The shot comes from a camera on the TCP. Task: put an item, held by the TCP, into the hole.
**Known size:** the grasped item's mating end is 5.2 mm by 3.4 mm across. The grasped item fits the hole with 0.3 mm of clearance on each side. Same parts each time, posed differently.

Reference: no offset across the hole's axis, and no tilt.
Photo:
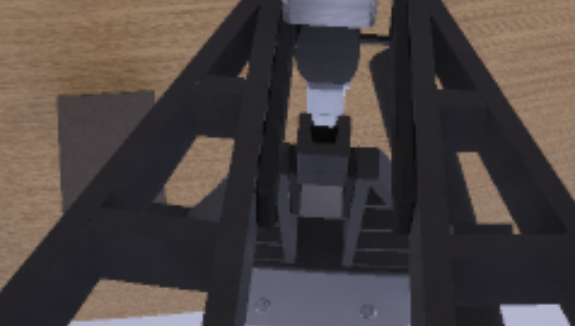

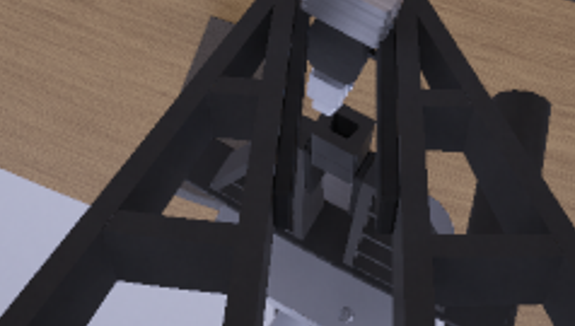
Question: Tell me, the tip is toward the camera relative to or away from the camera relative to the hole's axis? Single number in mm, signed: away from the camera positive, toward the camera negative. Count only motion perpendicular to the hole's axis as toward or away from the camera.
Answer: 0.6
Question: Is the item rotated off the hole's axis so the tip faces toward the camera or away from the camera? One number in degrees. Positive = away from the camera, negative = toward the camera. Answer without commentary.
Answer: 3.3
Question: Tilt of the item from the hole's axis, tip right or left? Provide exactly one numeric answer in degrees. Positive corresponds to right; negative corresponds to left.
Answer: -3.8
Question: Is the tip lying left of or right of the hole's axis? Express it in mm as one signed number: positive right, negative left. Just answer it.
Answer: -3.9

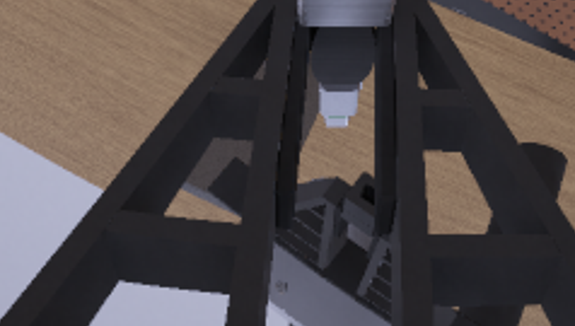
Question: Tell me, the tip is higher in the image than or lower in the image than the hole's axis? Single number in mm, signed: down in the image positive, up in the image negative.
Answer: 0.5
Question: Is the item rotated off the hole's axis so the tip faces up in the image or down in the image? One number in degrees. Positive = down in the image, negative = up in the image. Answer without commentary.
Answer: 0.1
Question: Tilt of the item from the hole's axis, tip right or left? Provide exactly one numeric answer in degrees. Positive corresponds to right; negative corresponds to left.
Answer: 0.0
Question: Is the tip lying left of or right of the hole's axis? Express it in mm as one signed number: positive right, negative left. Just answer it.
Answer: -10.5

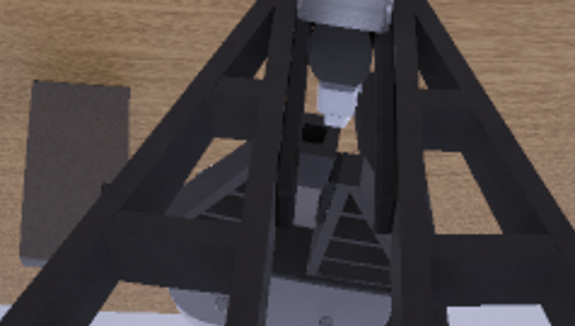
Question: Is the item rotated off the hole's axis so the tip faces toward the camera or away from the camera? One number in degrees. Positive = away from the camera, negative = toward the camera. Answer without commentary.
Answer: 2.2
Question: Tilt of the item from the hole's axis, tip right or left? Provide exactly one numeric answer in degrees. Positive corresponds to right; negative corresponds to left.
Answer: 3.9
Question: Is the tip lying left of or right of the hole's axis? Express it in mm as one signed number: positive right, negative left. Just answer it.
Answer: 3.8

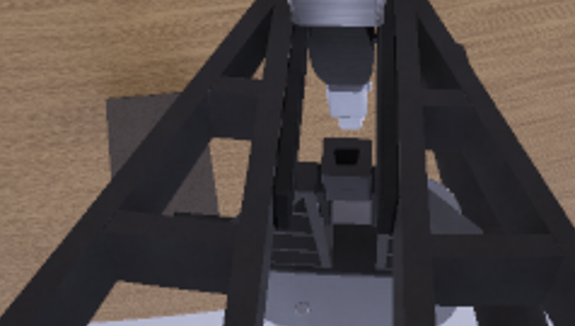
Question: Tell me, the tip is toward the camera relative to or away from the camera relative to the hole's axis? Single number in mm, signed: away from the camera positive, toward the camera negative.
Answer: -0.4
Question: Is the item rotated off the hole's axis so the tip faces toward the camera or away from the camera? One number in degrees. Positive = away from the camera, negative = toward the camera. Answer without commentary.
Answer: -1.6
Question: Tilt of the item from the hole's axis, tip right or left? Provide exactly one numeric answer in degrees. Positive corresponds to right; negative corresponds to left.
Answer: 0.9
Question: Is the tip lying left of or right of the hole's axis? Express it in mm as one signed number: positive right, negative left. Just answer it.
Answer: 1.4

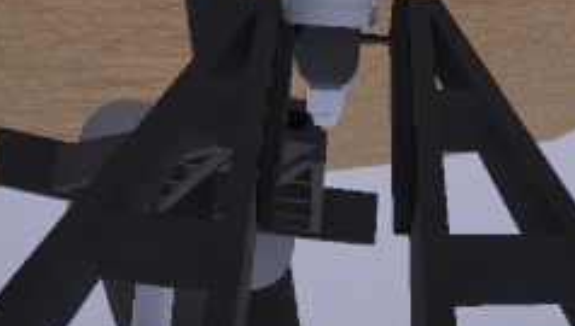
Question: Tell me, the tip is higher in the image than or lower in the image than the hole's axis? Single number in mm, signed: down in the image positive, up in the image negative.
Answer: 0.4
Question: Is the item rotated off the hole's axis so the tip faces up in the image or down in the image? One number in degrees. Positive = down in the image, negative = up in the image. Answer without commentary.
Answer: 6.4
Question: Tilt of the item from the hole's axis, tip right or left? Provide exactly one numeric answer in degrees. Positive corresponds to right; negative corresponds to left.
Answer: 18.3
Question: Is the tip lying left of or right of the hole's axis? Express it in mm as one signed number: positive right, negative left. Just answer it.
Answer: 4.7

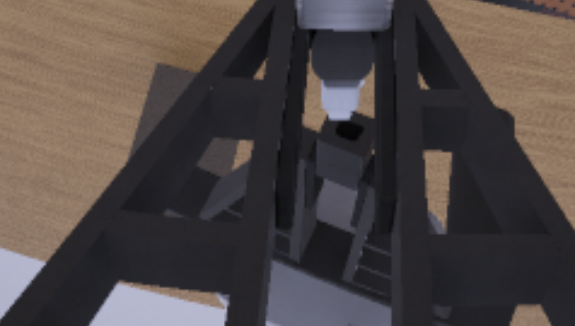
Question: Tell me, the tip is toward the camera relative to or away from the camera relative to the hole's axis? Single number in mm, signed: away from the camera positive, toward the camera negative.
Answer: -0.8
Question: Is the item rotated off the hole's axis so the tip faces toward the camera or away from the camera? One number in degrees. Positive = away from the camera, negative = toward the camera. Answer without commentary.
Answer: 4.5
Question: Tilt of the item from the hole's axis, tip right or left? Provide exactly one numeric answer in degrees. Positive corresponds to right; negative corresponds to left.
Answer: 1.3
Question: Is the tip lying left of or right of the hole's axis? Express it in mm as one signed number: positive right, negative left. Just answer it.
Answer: -2.2

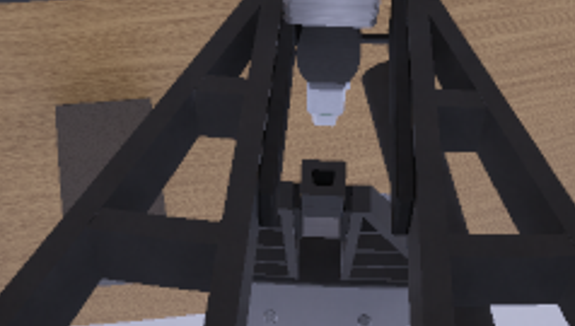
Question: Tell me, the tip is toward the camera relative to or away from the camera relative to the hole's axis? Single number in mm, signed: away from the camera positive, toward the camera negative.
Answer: 0.0
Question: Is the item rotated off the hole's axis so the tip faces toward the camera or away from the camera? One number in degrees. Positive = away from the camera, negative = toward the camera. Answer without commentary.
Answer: 0.0
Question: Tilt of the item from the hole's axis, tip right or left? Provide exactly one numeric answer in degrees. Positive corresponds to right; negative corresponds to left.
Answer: -0.3
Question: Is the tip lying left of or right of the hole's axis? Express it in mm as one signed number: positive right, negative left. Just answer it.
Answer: -0.3
